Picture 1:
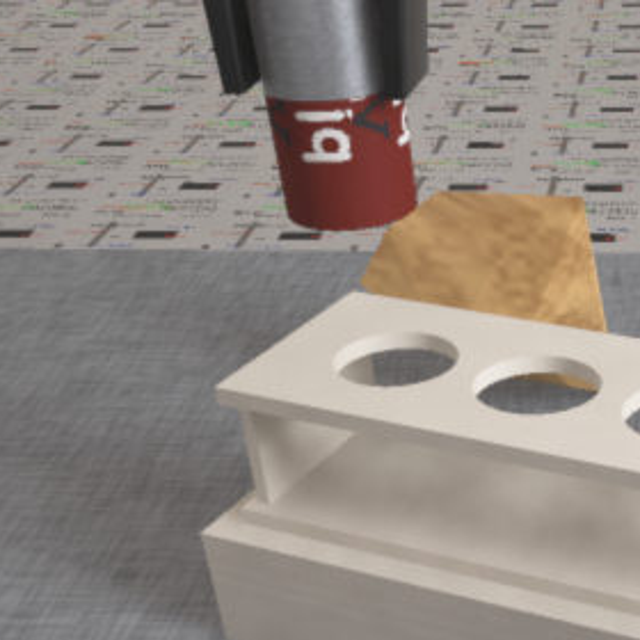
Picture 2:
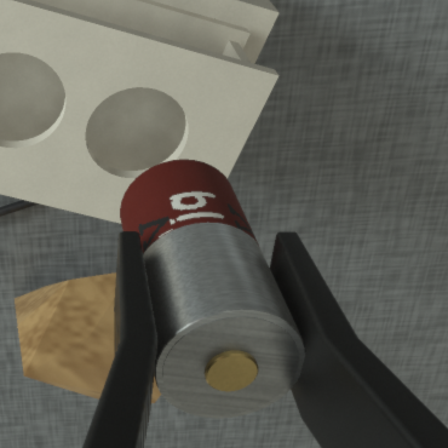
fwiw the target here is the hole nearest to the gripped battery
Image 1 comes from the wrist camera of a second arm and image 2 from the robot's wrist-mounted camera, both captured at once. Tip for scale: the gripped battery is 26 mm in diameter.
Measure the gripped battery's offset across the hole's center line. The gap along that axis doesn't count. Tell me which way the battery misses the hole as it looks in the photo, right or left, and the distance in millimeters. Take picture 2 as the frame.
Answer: Right, 4.7 millimeters

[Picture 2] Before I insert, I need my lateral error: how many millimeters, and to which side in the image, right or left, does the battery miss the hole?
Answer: 4.7 mm, right

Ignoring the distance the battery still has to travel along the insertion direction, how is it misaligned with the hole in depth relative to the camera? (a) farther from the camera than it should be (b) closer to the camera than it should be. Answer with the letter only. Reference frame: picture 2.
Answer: a
